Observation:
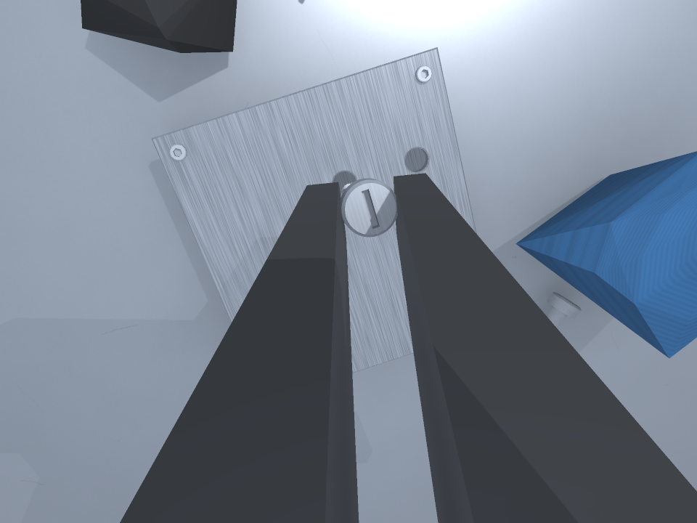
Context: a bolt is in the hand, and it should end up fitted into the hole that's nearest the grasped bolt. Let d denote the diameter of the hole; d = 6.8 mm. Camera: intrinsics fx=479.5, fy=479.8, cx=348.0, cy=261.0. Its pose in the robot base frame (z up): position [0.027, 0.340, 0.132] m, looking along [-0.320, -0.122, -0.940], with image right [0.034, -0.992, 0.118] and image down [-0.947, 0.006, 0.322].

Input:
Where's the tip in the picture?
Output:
x=352, y=194

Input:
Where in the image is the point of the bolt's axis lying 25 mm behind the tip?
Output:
x=368, y=207

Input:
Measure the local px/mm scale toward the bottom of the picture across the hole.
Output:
3.5

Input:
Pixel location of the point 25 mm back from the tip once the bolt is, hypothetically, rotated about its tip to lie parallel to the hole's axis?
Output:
x=367, y=217

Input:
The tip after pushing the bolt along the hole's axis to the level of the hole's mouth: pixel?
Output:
x=344, y=181

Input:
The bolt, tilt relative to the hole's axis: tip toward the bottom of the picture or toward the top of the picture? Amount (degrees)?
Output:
Down, 5°

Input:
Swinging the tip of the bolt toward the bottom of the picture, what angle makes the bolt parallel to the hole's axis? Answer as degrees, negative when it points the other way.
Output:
-5

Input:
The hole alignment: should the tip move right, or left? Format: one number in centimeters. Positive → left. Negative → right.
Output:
0.0

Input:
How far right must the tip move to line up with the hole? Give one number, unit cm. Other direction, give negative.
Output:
0.0

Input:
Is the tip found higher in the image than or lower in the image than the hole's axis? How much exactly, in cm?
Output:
Higher, 0.1 cm

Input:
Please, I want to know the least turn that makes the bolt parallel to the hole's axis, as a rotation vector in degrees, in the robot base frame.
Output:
[0, -5, 0]

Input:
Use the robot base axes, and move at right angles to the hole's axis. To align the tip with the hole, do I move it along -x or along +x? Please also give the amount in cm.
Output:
-x, 0.1 cm

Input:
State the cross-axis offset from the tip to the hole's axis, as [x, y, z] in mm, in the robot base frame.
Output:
[-0.5, -0.2, 0.0]
